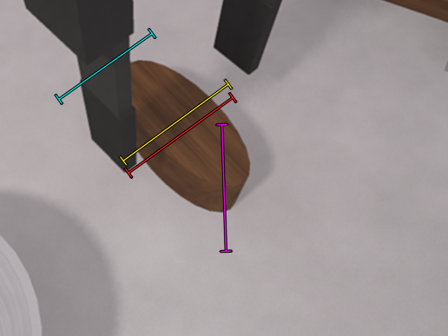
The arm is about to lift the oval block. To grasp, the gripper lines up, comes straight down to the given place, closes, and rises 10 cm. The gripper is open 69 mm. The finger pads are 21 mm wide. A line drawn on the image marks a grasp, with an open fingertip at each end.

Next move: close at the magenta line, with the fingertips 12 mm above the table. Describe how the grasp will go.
A finger hits the oval block on the way in.
